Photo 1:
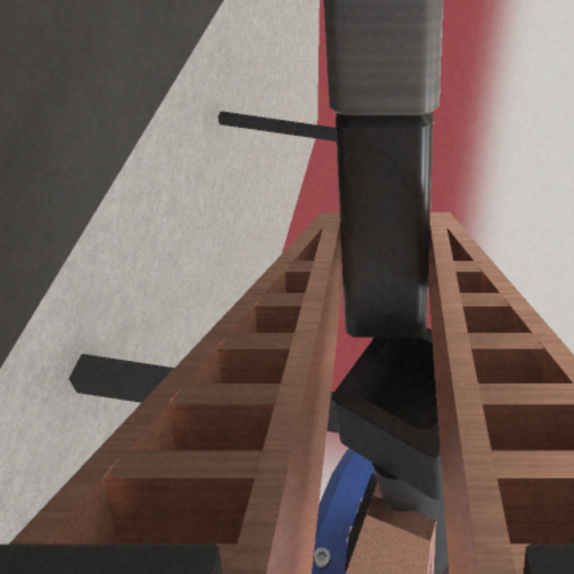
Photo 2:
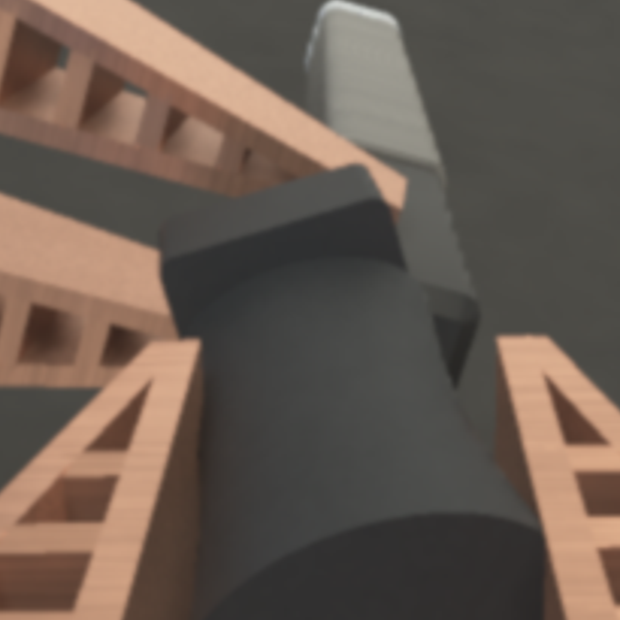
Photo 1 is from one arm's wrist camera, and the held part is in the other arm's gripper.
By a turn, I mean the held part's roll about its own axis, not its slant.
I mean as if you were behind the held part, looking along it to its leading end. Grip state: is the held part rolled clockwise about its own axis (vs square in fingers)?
No

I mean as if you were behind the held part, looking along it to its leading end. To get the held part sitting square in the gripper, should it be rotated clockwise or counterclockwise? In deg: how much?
14° clockwise

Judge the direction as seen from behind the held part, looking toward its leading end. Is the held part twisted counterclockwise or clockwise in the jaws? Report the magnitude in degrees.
14° counterclockwise

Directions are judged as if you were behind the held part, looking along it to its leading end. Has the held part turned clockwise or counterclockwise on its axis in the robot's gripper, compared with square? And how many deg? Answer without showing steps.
14° counterclockwise
